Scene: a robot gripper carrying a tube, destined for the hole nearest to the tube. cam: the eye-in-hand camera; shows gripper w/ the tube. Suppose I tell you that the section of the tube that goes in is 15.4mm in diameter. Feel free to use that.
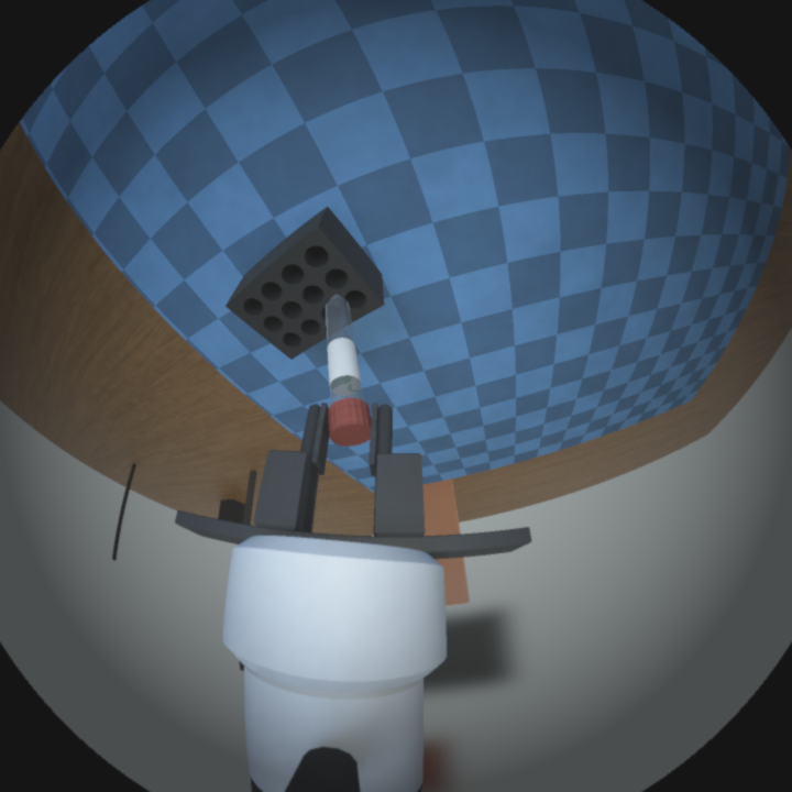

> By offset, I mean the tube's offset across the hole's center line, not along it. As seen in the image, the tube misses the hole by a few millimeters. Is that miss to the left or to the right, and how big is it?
To the right, 2.0 mm

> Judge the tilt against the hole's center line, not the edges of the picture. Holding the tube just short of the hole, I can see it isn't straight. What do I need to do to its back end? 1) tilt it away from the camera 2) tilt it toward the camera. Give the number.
1

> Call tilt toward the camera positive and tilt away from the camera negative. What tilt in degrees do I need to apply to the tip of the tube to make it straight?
+2°

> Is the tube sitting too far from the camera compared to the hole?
Yes

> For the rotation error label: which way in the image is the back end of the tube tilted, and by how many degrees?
Right, 7°
